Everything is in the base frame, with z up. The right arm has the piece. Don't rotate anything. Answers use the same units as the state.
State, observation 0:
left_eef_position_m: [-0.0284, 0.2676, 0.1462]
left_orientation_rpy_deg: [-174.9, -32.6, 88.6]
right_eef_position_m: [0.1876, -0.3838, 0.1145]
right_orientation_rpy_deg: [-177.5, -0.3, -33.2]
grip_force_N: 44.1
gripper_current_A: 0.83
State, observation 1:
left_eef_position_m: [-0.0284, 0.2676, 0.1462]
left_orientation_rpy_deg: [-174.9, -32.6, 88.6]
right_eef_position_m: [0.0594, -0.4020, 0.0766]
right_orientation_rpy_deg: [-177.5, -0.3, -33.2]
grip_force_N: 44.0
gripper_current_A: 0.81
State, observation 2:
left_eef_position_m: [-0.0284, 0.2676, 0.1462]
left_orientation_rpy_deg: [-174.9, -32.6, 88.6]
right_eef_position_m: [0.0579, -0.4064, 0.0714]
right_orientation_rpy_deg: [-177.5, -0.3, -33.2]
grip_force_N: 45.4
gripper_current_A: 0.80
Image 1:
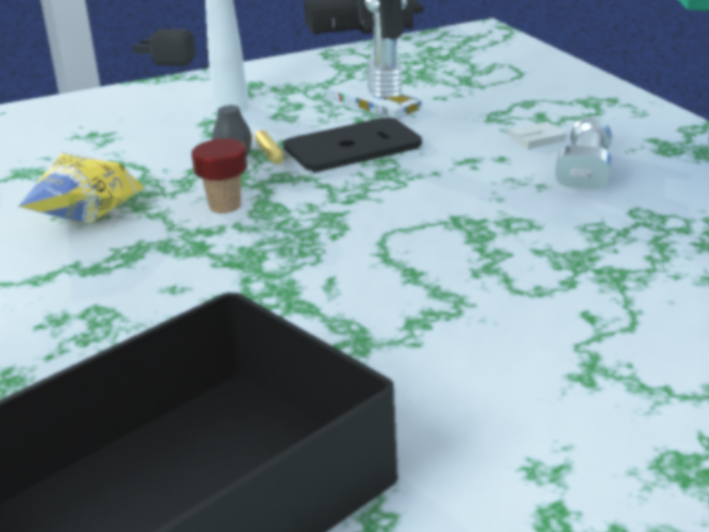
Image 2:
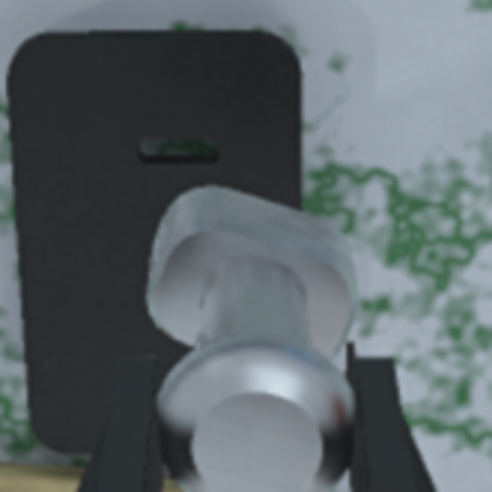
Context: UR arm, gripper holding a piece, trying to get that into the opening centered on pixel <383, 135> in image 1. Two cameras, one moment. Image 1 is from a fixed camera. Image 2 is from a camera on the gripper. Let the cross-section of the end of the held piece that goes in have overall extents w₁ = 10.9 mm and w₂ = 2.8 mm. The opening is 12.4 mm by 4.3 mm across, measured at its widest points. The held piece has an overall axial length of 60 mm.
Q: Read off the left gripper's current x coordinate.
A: -0.0284 m
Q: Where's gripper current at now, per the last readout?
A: 0.80 A
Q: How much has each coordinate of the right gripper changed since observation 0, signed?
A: [-0.1297, -0.0226, -0.0431]
